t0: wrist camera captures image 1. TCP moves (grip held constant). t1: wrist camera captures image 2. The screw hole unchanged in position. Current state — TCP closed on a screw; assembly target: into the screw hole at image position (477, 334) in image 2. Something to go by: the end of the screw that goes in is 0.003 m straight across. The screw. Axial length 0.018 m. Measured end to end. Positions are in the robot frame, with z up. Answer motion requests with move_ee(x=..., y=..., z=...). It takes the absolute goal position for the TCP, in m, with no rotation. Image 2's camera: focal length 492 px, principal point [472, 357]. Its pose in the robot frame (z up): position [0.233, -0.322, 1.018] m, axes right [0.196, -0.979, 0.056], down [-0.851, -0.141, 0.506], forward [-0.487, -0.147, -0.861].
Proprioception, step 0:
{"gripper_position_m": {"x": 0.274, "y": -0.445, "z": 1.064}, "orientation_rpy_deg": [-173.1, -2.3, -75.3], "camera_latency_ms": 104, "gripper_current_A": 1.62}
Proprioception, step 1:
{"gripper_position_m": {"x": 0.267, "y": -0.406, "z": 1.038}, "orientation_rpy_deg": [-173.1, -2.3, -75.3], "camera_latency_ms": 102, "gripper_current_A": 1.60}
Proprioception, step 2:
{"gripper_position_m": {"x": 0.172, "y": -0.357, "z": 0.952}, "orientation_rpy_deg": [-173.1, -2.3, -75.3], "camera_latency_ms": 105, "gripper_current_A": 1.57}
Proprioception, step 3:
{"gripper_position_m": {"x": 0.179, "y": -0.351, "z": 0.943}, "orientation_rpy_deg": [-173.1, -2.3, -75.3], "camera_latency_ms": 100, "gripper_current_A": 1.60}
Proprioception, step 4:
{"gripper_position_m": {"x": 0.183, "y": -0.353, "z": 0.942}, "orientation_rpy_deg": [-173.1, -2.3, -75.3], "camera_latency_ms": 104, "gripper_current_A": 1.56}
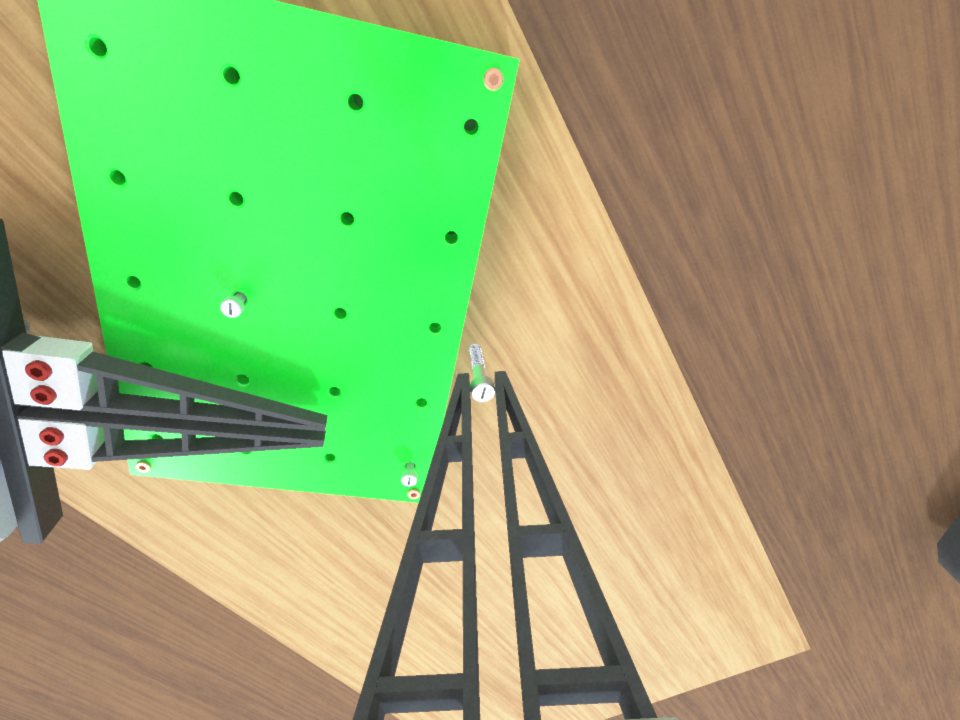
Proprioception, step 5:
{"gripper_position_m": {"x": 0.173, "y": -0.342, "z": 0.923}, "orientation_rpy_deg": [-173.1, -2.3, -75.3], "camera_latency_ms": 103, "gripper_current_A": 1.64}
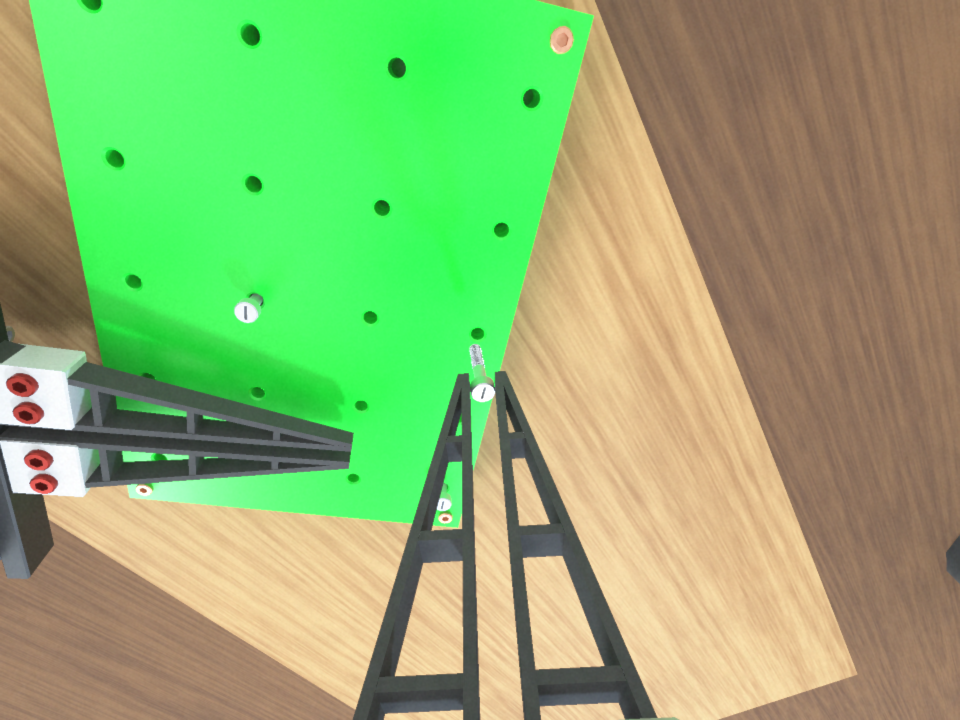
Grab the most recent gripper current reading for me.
1.64 A
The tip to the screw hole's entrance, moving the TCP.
move_ee(x=0.172, y=-0.344, z=0.913)
